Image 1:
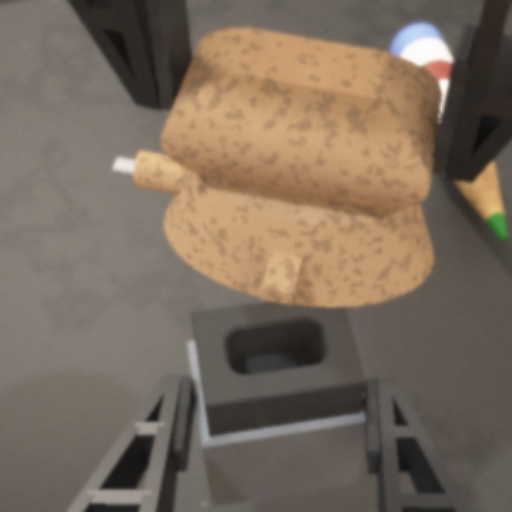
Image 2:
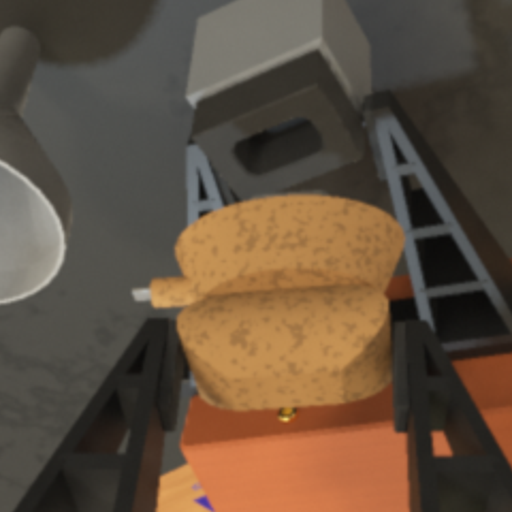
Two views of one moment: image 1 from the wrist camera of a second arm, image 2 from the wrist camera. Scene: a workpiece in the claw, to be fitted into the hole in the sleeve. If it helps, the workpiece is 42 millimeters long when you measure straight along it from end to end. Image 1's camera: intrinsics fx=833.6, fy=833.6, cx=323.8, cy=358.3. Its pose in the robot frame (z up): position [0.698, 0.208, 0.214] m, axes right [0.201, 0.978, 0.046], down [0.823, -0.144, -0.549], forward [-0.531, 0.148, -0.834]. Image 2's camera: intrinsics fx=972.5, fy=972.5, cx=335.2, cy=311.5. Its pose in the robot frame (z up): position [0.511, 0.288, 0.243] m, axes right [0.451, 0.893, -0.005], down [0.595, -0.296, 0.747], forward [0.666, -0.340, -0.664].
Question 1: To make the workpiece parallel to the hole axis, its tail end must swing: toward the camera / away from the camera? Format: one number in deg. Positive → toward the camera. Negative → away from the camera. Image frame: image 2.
-1

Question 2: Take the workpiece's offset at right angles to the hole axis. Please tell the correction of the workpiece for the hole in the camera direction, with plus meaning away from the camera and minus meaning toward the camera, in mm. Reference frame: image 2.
+1.7 mm

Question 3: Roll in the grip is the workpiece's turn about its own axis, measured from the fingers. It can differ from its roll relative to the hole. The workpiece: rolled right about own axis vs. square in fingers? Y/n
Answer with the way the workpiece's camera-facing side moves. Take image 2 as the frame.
No

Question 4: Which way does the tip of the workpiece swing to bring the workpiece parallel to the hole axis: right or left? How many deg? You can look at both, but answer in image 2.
Right, 1°

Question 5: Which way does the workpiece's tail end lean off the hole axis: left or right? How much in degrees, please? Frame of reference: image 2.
Right, 1°

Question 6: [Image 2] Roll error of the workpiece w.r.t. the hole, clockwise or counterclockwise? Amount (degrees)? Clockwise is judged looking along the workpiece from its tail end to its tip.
Clockwise, 22°
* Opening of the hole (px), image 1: [276, 345]
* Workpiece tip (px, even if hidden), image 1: [296, 280]
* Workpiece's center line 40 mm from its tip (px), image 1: [309, 78]
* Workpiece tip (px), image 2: [290, 207]
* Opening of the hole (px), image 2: [278, 148]
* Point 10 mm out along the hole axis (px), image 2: [276, 182]
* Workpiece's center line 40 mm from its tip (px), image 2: [288, 379]
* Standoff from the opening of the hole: 18.4 mm
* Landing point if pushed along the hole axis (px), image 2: [292, 142]
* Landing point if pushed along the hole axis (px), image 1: [294, 342]

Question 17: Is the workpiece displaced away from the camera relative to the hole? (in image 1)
Yes

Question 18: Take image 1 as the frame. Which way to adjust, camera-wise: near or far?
Near.
